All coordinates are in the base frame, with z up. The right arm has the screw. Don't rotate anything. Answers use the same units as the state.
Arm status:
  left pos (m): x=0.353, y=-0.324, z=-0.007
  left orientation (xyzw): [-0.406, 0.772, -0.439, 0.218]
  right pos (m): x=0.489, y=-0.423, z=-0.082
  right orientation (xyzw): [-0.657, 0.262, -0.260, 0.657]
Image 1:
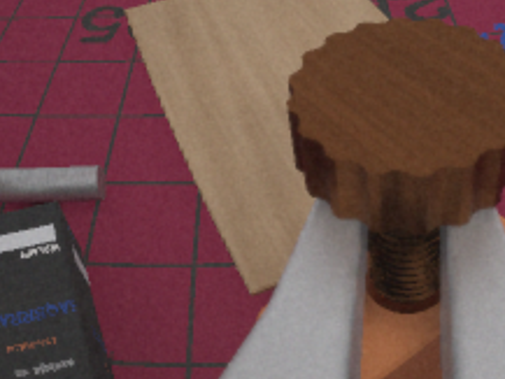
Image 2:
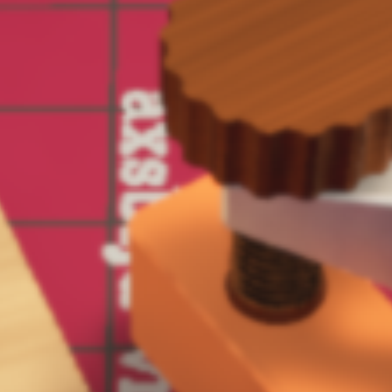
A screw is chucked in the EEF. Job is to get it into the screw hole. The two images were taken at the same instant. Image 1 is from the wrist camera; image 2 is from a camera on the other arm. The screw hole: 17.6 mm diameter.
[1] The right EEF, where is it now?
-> x=0.489, y=-0.423, z=-0.082
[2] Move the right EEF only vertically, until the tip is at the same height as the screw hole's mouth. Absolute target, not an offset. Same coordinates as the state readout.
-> x=0.489, y=-0.423, z=-0.084
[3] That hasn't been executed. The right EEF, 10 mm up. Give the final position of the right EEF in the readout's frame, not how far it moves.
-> x=0.489, y=-0.423, z=-0.072
